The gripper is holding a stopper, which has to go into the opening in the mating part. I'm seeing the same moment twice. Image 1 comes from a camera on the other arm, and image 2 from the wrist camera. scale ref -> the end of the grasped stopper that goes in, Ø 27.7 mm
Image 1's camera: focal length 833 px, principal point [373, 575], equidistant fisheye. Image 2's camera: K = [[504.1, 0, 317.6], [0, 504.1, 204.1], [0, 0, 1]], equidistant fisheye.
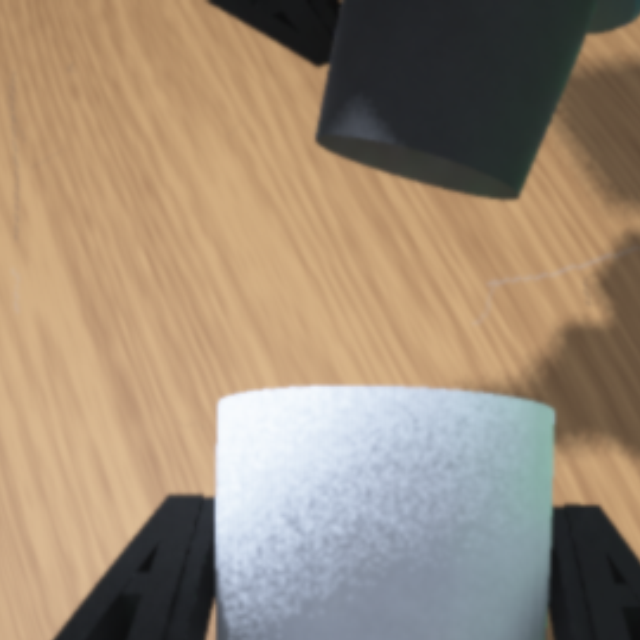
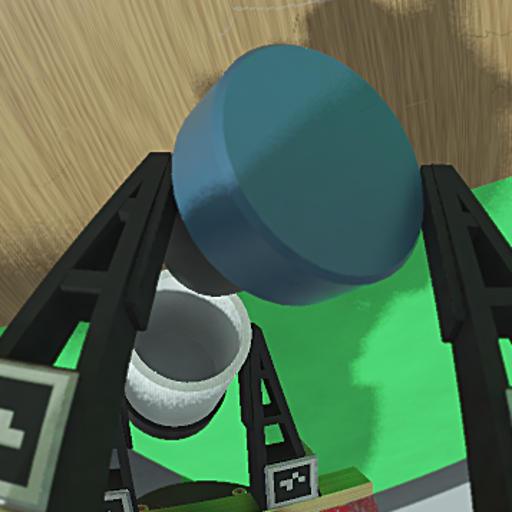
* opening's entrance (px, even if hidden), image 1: [386, 408]
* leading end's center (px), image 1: [417, 168]
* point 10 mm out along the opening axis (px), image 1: [388, 310]
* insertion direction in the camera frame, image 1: [-0.02, 1.00, 0.09]
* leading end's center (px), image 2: [210, 239]
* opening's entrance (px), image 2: [186, 327]
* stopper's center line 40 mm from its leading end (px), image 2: [333, 153]
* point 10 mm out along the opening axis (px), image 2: [190, 310]
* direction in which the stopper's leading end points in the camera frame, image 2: [-0.60, 0.36, 0.71]
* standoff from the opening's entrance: 28.6 mm
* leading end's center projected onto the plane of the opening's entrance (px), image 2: [192, 300]
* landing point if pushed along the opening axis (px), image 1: [412, 416]
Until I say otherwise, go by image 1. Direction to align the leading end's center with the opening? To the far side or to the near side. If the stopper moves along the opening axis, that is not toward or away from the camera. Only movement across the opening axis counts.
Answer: near side
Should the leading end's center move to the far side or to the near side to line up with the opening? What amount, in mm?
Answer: near side, 7.1 mm
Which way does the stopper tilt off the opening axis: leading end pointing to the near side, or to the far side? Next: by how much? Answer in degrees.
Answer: far side, 14.2°
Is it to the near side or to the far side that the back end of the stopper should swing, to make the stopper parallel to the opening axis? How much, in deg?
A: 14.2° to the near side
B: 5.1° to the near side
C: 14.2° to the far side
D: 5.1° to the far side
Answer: C
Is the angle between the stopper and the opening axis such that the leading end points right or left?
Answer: left
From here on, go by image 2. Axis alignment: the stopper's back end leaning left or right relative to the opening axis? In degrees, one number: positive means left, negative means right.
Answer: -19.2
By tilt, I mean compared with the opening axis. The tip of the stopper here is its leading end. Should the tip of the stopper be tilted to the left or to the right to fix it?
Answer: The tip should be tilted to the right.
